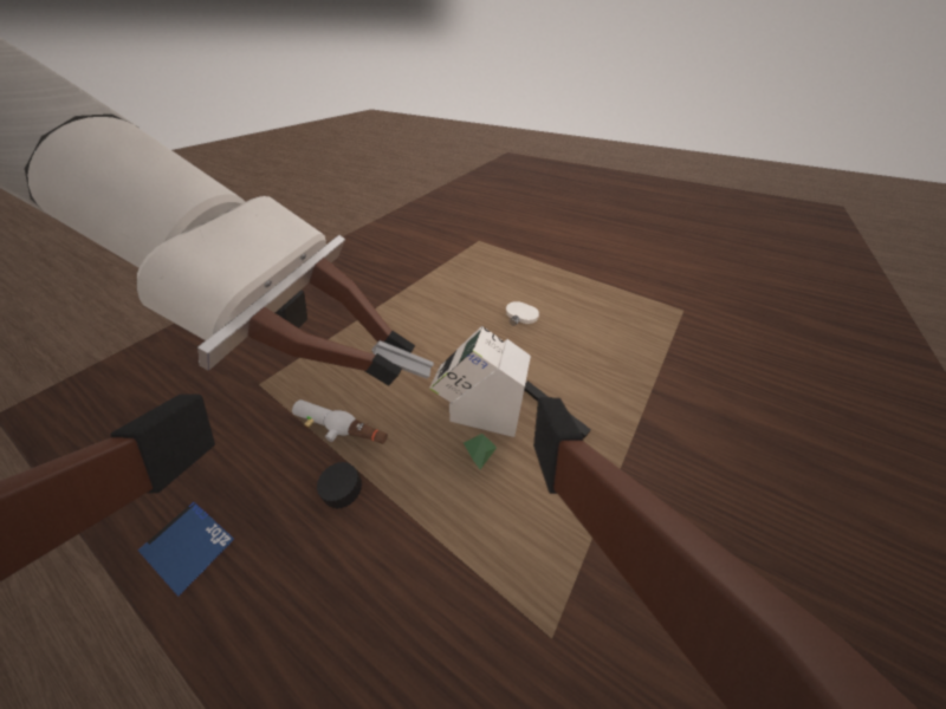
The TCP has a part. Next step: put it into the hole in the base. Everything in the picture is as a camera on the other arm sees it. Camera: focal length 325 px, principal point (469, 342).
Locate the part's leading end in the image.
(428, 371)
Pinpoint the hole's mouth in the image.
(440, 372)
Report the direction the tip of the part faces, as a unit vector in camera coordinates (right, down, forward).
[0.77, 0.37, 0.52]
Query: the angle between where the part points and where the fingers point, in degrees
20.3 degrees
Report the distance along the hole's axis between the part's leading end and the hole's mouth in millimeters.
10.3 mm
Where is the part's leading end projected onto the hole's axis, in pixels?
(430, 365)
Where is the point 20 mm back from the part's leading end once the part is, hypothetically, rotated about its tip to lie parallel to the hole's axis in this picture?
(407, 357)
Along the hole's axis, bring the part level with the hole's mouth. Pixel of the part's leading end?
(439, 378)
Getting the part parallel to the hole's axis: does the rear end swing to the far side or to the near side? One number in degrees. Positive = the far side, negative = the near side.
17.4
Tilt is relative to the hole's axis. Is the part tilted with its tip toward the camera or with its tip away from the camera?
It's tilted 17.4° with its tip away from the camera.
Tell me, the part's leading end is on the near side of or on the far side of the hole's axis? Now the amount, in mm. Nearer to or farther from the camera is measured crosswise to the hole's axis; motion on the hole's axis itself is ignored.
Unclear from this view: probably between 16.0 mm to the near side and 4.0 mm to the far side. I'd look again from closer, or from another side.
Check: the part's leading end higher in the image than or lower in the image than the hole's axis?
lower
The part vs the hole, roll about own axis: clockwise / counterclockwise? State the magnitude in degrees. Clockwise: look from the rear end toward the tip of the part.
Unclear from this view: probably between 12.0 degrees clockwise and 27.0 degrees counterclockwise. A closer look or another angle would help.
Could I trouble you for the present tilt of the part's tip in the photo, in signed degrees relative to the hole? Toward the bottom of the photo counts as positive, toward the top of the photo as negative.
-10.5°
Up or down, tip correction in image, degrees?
Down 10.5°
